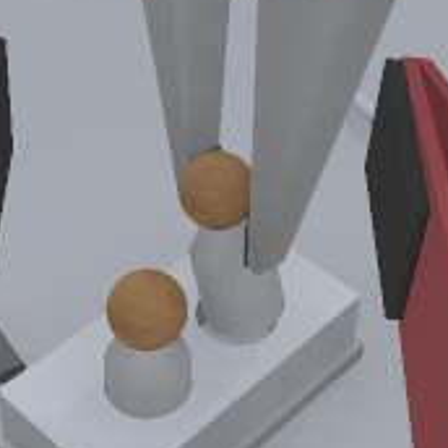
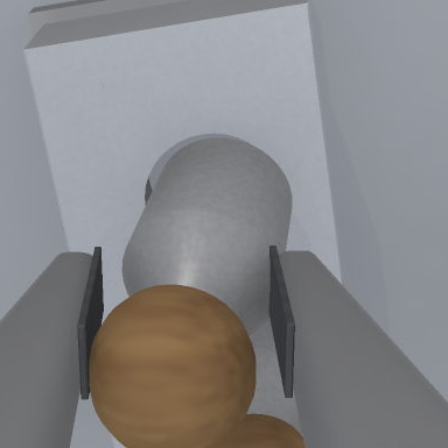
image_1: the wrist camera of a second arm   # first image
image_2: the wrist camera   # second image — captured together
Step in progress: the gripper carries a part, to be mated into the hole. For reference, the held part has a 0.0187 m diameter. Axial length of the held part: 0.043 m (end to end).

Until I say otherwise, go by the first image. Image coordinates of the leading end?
(244, 309)
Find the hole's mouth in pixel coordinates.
(237, 313)
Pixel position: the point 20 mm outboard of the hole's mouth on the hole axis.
(241, 252)
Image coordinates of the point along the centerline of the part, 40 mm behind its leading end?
(213, 171)
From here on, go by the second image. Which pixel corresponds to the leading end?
(224, 197)
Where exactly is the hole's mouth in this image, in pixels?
(212, 197)
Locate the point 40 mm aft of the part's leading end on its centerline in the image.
(161, 407)
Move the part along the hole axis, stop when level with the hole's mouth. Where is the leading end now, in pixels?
(223, 191)
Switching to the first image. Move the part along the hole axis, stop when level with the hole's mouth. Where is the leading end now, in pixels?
(244, 315)
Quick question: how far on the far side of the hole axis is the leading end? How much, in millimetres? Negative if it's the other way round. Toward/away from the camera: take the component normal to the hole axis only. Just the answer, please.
-0.5
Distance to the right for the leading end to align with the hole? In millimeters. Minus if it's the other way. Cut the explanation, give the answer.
-1.7
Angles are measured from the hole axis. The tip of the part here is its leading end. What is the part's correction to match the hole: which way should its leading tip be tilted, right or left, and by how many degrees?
Left, 12 degrees
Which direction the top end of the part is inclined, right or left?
It is inclined to the left.
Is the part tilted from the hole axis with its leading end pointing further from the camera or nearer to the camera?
Nearer
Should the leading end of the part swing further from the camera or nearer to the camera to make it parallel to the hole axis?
Further
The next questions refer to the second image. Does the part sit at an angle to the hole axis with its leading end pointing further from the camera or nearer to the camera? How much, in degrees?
Nearer, 6 degrees
